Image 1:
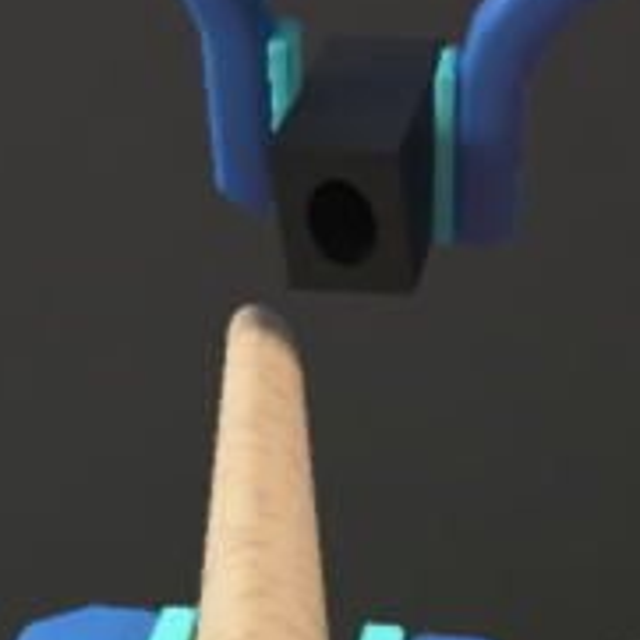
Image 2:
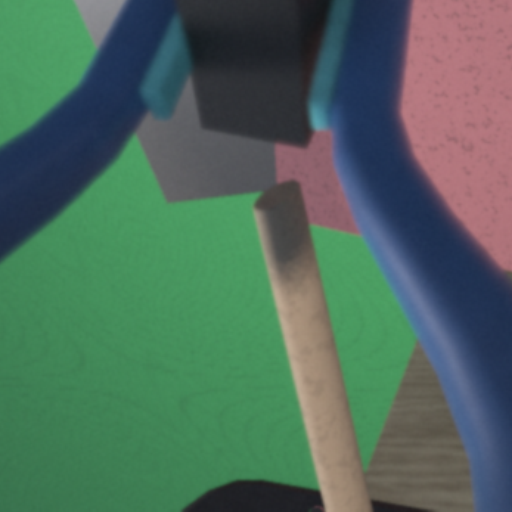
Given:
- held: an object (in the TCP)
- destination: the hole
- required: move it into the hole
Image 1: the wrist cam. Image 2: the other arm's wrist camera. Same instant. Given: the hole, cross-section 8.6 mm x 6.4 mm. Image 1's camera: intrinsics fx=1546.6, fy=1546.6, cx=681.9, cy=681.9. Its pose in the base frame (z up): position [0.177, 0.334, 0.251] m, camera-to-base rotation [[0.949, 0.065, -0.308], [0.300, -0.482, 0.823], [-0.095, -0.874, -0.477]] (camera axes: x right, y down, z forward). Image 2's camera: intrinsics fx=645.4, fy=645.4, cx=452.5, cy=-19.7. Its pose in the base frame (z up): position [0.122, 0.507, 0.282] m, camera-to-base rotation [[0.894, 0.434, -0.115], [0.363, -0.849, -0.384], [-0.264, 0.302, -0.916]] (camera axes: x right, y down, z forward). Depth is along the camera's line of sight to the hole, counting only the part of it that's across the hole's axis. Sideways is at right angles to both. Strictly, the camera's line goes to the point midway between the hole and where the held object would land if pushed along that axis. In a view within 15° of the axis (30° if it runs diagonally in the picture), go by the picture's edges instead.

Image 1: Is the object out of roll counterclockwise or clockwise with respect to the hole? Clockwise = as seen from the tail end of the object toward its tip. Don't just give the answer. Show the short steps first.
Across its tip, its midline runs from [233, 360] to [295, 340]
Matched to the hole, that would run from [231, 352] to [297, 348]
So it's rolled about 14° counterclockwise
Final answer: Counterclockwise
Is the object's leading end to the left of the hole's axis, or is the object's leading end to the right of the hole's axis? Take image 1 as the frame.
Left
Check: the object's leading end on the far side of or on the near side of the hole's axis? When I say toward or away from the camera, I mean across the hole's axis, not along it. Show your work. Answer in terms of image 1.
Image 1: tip at [264, 350], hole at [342, 223]
Image 2: tip at [277, 194], hole at [279, 93]
Let g be the gap along the axis, d the offset away from image 1's camera, and s the offset to the right in image 1
s ≈ -1.5 mm
In image 1 it looks 12.0 mm out along the axis: 0.51 g + 0.86 d + 0.01 s = 12.0
In image 2 it looks 13.3 mm out along the axis: 0.71 g - 0.7 d - 0.04 s = 13.3
Solving: g = 20.5 mm, d = 1.8 mm
Final answer: Far side
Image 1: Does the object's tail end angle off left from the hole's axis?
No
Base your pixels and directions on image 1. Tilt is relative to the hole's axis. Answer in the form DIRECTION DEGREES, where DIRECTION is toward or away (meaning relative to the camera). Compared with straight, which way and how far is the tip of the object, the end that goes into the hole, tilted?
away 26
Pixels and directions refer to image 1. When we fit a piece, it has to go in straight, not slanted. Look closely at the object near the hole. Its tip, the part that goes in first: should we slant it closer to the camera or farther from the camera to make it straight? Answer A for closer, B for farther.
A
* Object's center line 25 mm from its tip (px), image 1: [264, 425]
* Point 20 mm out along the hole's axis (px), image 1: [289, 340]
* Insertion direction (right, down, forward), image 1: [0.05, -0.69, 0.72]
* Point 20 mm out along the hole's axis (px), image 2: [289, 201]
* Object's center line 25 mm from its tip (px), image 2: [313, 351]
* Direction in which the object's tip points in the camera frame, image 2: [-0.15, -0.97, -0.21]
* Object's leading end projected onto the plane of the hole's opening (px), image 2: [264, 84]
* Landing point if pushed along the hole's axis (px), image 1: [320, 231]
